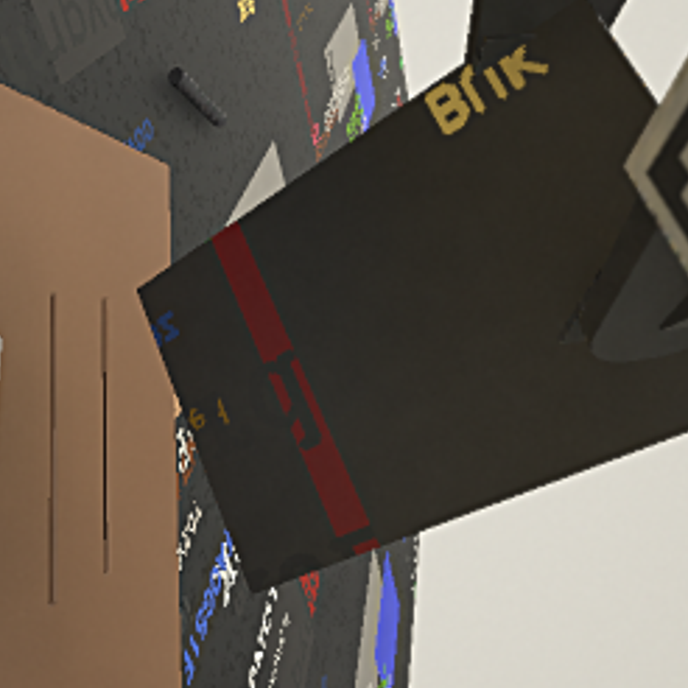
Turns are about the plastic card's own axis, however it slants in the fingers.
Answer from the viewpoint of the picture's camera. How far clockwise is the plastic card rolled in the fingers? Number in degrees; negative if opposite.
-22
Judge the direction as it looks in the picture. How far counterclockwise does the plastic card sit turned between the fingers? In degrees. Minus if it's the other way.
22
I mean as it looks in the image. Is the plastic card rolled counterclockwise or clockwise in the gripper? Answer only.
counterclockwise
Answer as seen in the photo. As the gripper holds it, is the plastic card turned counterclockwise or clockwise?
counterclockwise
